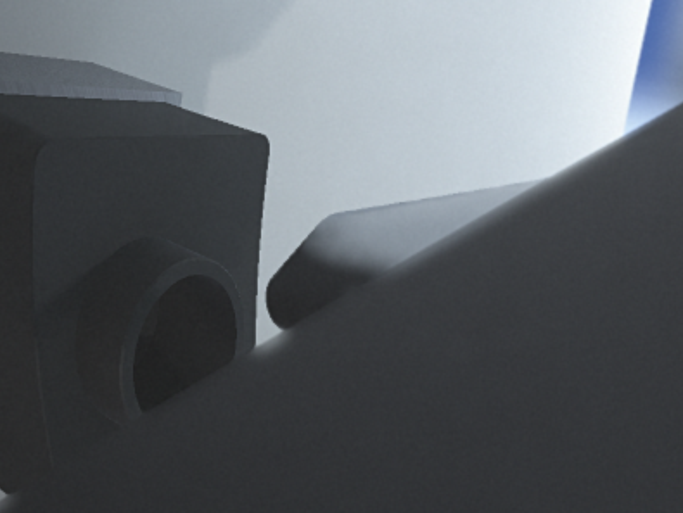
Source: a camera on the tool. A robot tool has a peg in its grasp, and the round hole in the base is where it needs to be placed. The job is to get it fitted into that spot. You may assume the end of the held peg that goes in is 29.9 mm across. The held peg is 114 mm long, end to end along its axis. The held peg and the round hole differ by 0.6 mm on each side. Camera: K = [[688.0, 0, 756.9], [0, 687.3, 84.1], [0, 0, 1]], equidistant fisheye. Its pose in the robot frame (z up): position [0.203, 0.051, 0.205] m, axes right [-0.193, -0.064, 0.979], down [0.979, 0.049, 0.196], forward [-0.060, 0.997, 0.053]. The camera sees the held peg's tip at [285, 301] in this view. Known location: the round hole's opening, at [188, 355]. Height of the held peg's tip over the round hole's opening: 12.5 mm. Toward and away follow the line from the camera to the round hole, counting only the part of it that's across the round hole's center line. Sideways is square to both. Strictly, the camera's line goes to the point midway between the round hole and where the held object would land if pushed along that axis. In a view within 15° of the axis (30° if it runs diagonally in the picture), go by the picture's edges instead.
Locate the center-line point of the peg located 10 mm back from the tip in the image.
[323, 298]

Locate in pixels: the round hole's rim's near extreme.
[138, 336]

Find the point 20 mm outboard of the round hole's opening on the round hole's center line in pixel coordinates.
[272, 395]

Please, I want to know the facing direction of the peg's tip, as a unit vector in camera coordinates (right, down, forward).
[-0.98, 0.19, 0.05]

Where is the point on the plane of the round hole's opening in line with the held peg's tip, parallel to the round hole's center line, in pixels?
[236, 281]

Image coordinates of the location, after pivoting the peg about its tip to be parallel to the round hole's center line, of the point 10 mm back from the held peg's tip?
[328, 317]

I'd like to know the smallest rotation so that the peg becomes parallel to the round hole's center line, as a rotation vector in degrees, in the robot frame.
[-7, 22, 0]

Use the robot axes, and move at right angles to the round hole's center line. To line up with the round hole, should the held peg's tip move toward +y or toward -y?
-y

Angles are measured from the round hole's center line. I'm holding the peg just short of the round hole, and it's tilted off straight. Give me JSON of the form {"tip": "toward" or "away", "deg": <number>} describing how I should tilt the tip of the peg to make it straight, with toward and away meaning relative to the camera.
{"tip": "toward", "deg": 17}

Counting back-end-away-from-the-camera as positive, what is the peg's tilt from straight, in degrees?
-17 degrees

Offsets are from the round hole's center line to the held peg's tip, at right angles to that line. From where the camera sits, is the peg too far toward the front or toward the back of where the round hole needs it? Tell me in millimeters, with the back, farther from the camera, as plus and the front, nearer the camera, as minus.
+7.8 mm

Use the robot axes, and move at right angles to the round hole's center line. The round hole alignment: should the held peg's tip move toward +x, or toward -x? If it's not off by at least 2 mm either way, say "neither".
+x
